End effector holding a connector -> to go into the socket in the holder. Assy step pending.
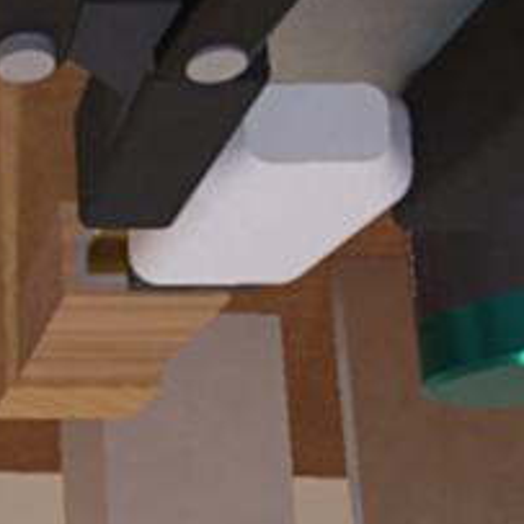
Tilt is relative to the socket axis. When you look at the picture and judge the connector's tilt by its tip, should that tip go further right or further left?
The tip should go further left.

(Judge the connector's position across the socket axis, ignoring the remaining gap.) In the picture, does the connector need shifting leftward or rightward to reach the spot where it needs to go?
It needs shifting leftward.

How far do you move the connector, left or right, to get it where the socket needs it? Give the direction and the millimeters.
1.5 mm left

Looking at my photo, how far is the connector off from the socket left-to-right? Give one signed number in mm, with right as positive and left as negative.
+1.5 mm

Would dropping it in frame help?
No

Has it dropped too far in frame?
Yes

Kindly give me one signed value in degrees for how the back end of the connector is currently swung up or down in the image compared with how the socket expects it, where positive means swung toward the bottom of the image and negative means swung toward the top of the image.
+4°
